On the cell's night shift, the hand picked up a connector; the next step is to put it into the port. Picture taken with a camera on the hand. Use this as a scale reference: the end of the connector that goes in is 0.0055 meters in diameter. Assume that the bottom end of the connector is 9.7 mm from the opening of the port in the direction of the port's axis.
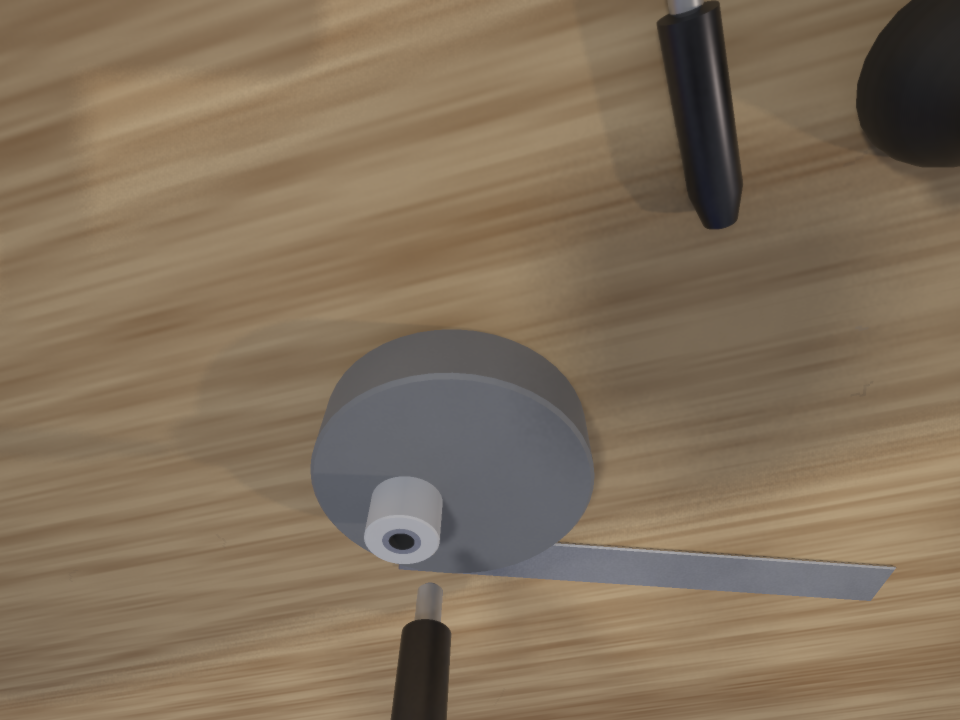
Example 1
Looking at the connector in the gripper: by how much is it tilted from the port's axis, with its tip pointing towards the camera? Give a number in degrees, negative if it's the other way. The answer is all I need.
-2
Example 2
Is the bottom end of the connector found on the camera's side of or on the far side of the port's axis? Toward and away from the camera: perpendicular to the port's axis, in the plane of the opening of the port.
far side
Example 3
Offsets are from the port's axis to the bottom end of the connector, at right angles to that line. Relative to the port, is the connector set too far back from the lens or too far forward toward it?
Too far back from the lens, 2.6 mm.
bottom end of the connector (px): (430, 588)
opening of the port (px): (401, 541)
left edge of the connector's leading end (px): (421, 587)
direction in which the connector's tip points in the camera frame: [0.00, -0.56, 0.83]
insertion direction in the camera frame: [0.00, -0.59, 0.81]
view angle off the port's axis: 52 degrees
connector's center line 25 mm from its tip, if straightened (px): (420, 705)
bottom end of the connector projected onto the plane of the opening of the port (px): (433, 551)
